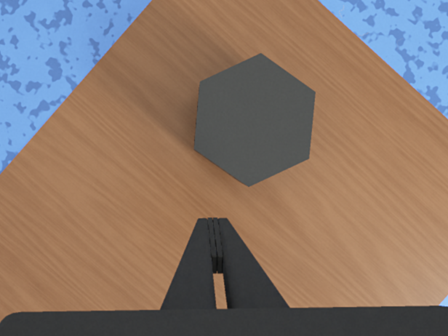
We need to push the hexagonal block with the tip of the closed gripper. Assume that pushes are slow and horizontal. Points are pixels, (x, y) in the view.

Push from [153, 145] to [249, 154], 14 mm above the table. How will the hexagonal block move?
It slides, and turns counterclockwise by about 40° (seen from above).
